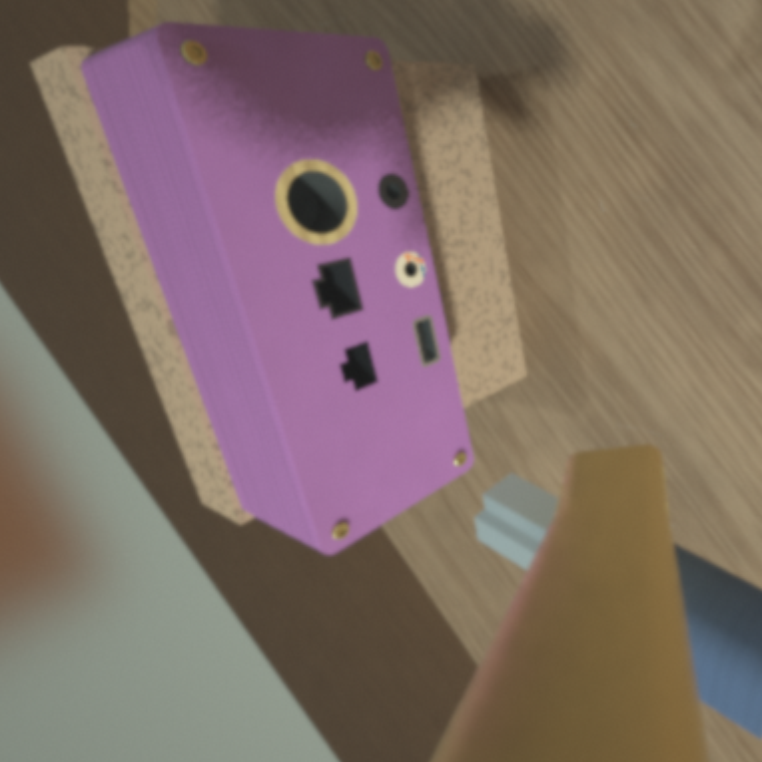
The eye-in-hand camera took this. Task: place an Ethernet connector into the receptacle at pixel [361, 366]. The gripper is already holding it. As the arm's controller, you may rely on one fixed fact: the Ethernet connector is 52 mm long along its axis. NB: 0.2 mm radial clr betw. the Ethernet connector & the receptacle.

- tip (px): (499, 508)
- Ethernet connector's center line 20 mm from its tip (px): (591, 562)
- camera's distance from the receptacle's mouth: 17.6 cm
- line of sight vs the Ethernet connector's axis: 56°
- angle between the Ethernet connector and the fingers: 55°
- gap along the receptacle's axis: 73.4 mm
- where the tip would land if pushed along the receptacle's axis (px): (280, 430)
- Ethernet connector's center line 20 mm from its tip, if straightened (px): (591, 541)
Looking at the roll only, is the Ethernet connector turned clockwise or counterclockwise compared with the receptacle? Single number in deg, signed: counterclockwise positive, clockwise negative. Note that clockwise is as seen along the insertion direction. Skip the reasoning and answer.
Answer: 4
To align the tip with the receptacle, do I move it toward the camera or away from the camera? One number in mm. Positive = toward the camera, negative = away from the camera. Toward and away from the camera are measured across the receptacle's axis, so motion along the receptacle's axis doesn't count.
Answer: -14.0
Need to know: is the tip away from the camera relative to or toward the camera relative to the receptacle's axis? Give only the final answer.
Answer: toward
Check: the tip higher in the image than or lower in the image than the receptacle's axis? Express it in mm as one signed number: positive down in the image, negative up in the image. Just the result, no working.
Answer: 20.5
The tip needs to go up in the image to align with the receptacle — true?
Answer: yes
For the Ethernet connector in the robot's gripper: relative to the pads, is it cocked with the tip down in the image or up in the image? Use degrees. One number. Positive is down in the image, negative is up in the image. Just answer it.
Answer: -11
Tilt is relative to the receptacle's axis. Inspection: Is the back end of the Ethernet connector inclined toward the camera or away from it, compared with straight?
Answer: The back end is inclined 6° away from the camera.
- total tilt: 11°
